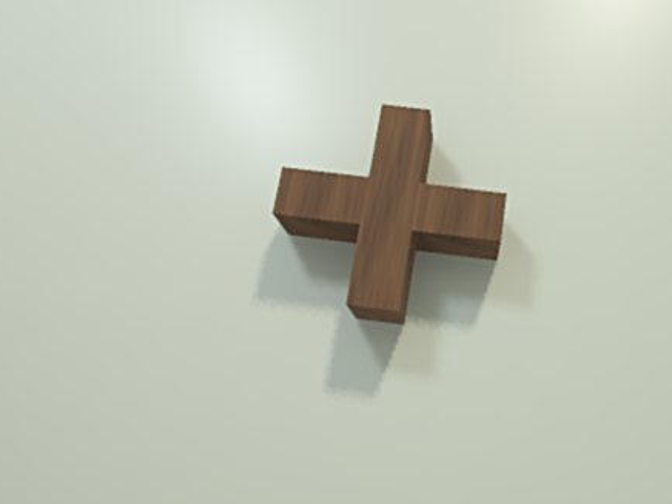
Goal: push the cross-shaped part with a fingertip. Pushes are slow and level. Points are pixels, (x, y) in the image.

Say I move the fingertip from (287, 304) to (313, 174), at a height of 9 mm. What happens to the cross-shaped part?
It slides, and turns clockwise by about 35° (seen from above).
